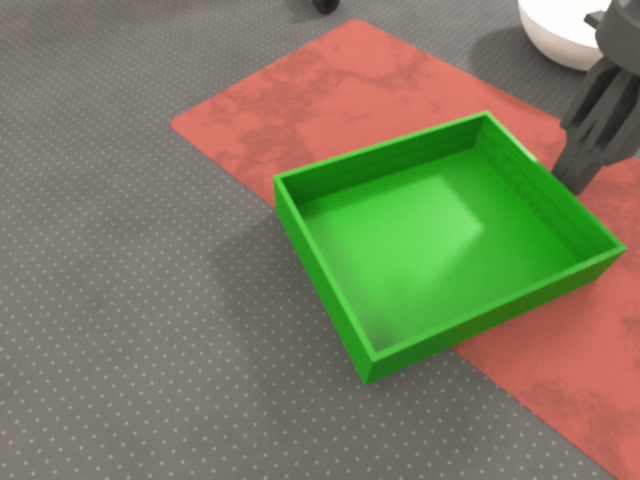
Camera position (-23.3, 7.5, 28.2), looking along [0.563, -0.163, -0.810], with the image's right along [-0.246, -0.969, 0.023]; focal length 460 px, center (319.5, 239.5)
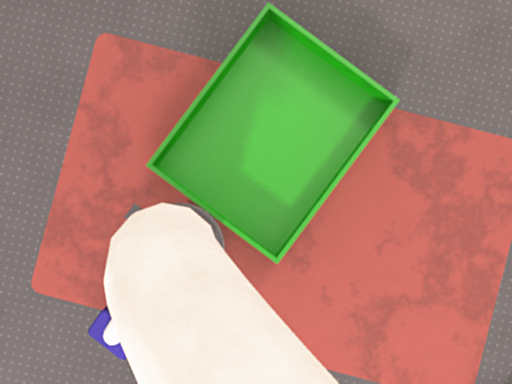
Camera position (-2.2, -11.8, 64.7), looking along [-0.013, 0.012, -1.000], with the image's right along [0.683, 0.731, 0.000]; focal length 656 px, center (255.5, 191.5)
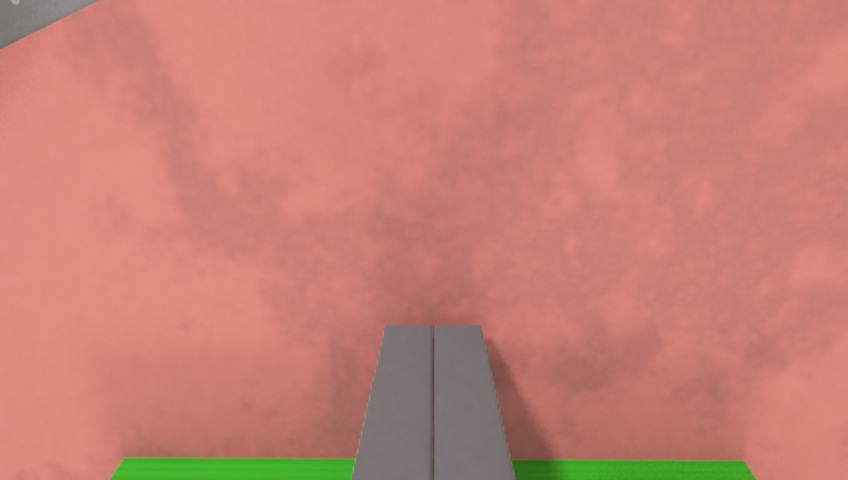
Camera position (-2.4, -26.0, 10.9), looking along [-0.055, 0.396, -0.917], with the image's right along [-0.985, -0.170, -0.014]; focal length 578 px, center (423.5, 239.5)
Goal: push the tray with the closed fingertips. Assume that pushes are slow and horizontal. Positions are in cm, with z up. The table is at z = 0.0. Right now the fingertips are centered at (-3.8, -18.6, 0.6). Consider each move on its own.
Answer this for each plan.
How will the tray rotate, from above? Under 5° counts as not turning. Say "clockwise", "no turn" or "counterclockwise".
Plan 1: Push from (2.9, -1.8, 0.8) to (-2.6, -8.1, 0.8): clockwise
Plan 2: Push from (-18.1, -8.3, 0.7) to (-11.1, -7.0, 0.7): no turn
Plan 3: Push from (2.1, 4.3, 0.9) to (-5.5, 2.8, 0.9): counterclockwise
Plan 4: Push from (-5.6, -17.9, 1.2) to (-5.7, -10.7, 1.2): no turn
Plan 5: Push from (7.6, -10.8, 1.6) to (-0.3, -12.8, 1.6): clockwise
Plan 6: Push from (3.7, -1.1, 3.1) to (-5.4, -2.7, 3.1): counterclockwise
